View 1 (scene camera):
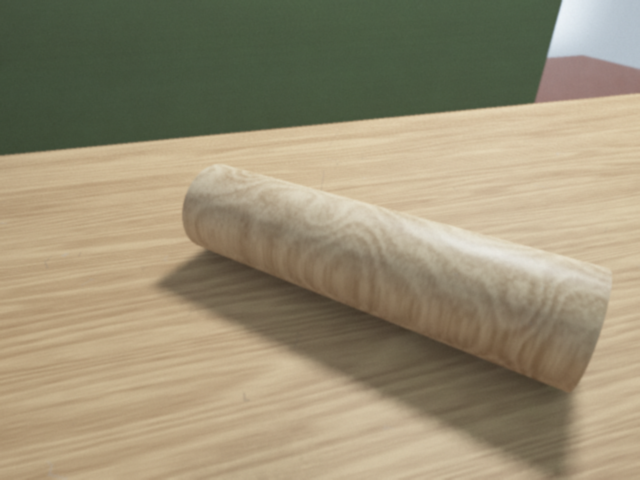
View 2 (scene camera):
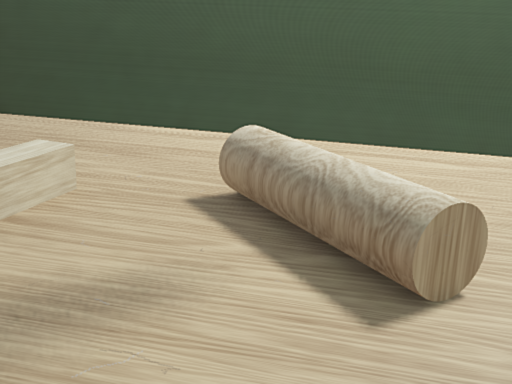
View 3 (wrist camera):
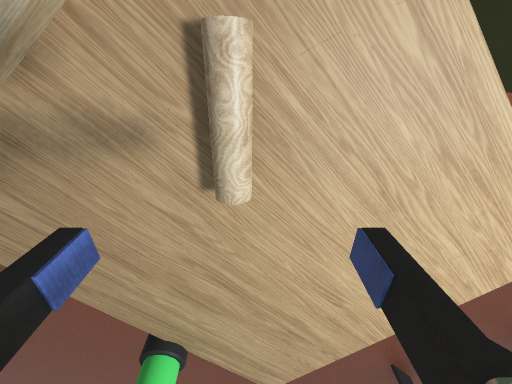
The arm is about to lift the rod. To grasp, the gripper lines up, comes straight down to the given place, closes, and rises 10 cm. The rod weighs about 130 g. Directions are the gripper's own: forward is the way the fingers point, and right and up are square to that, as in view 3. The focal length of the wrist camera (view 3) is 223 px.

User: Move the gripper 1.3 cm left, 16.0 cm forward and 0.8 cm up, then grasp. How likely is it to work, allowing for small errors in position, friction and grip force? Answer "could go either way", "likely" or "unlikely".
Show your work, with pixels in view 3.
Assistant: Open fingertips: (180, 126) and (276, 126)
Their height above the table: 2.1 cm
Way in: clear.
The fingers overlap it by 2.0 cm from their tips.
Width at the pads: 4.1 cm
Once gripped, the pads press on it about 5° from head-on.
Weight: about 130 g
Center of mass: (231, 123), 0.3 cm horizontally from the middle of where it's gripped
The pads can hold that.
Answer: likely
